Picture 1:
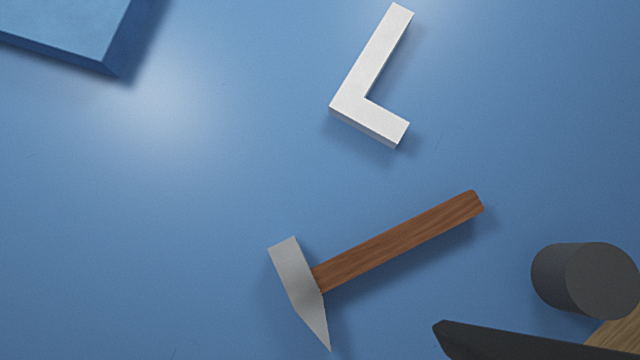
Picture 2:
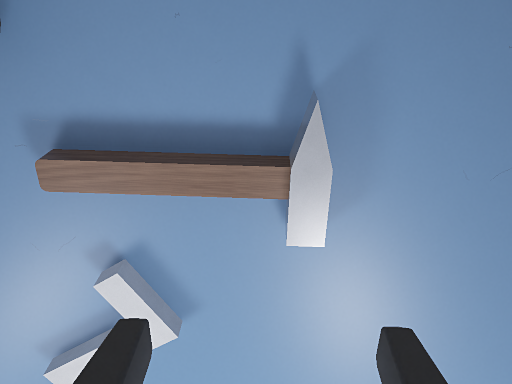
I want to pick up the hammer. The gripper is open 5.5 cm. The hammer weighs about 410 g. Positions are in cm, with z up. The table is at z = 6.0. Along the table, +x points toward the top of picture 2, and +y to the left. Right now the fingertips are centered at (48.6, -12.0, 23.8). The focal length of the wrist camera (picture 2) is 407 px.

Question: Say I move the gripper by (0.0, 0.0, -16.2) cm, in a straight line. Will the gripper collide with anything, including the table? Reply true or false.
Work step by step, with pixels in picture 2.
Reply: Path of the gripper's tip: (263, 339) to (268, 130)
Height above the table: 17.8 cm to 1.6 cm
After 15.3 cm, a finger hits the hammer at (317, 145).
Answer: true
